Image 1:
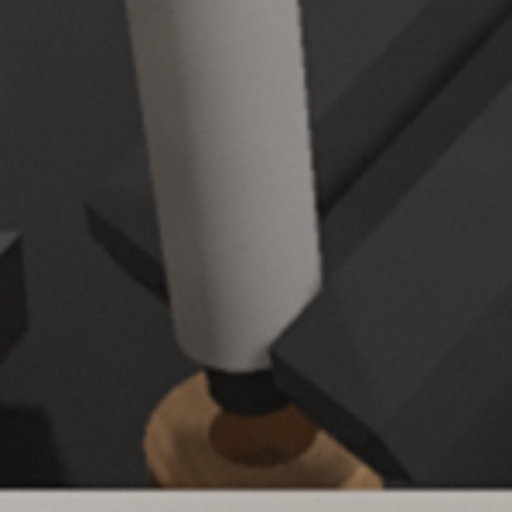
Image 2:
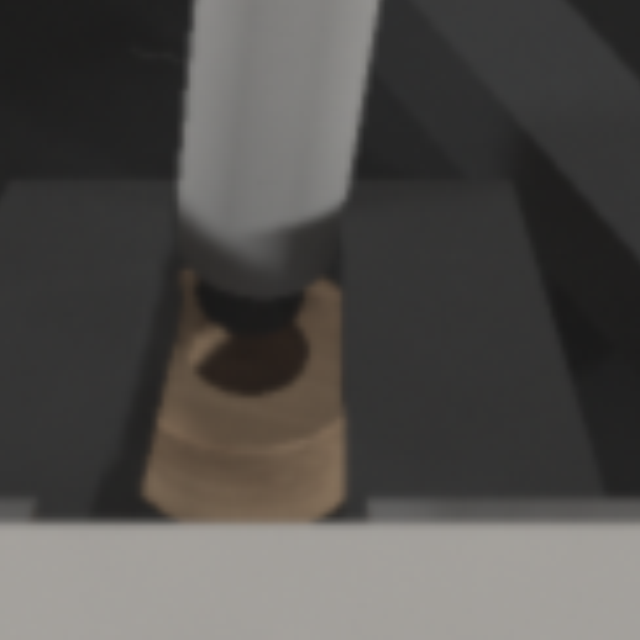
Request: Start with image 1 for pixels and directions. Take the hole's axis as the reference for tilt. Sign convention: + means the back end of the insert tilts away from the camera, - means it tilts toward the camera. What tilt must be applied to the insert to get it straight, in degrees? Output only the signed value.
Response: -3

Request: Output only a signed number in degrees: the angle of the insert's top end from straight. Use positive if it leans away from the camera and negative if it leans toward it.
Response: 3

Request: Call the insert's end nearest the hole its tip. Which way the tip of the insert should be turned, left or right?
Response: It should be turned to the left.

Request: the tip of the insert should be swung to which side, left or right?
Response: left

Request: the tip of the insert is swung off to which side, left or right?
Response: right
